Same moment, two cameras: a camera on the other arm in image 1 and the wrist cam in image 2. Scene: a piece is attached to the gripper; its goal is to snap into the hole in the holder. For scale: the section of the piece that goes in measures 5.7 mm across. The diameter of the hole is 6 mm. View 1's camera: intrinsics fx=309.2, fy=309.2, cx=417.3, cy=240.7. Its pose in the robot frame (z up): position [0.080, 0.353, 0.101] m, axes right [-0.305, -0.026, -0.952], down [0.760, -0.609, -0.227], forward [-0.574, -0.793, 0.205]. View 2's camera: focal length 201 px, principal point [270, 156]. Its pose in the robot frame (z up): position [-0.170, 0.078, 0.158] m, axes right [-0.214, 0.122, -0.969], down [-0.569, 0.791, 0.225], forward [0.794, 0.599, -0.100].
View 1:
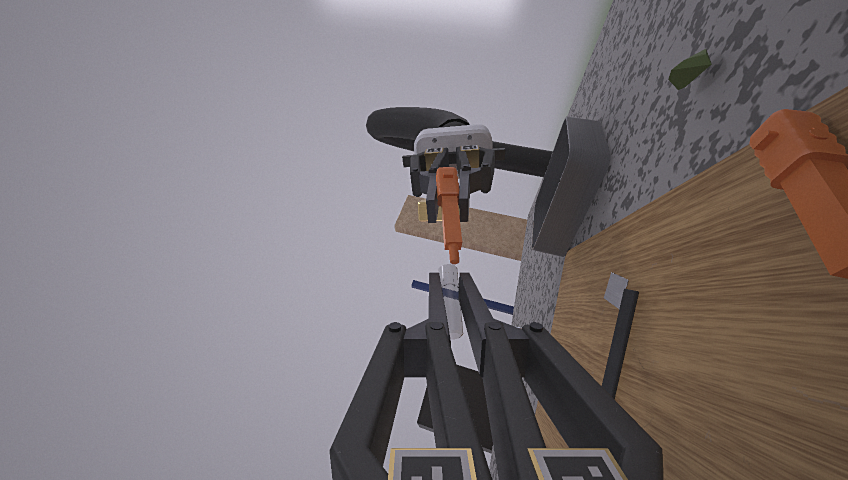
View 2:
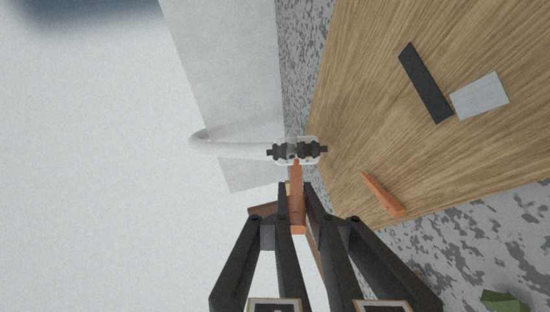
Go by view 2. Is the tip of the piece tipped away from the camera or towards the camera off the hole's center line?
Towards

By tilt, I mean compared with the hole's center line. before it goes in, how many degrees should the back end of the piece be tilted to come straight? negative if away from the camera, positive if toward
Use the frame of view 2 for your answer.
+2.6°

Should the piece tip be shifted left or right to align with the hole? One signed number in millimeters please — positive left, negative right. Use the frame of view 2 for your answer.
4.4

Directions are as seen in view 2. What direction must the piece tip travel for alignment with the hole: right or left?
Left
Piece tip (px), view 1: [454, 262]
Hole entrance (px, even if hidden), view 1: [447, 269]
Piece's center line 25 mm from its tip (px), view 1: [451, 227]
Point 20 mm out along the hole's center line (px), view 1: [445, 241]
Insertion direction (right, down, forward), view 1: [0.00, 0.79, -0.61]
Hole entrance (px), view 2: [291, 157]
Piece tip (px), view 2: [296, 160]
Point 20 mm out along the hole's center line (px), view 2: [291, 170]
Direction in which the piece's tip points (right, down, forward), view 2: [0.10, -0.65, 0.76]
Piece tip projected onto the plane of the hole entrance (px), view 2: [296, 157]
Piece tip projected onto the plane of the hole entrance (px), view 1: [455, 268]

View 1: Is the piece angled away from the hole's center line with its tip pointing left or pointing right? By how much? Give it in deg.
0.5 deg right
